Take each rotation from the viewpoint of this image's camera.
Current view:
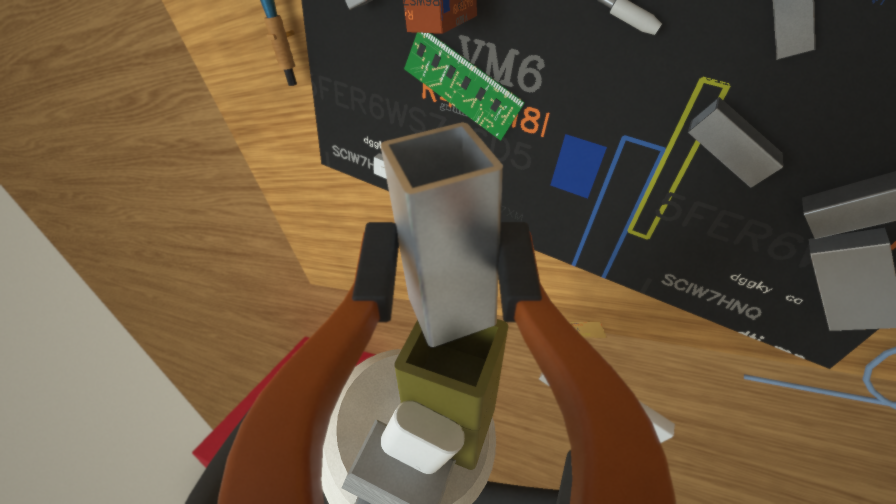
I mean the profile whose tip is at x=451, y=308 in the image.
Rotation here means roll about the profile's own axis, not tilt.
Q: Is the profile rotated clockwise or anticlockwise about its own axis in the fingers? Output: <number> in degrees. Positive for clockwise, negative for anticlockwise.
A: -20.8
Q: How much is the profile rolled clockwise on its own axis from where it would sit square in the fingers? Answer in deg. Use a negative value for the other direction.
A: -20.8
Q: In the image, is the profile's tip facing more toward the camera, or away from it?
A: Away
